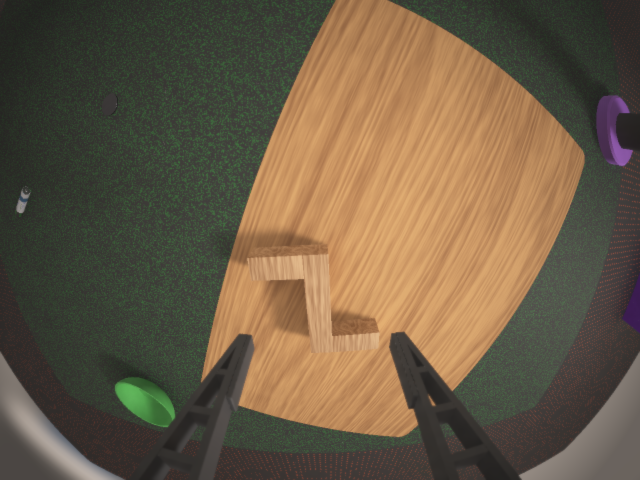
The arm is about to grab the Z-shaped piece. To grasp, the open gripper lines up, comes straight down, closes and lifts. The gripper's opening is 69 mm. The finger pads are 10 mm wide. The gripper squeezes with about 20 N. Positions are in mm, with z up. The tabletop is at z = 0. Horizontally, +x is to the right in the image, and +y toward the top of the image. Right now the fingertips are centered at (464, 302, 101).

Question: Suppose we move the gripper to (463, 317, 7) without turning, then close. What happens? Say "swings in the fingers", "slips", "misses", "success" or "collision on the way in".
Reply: collision on the way in

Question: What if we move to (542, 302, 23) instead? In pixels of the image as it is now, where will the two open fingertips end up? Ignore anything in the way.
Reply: (377, 274) and (456, 271)

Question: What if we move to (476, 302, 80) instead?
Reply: (282, 318) and (402, 315)
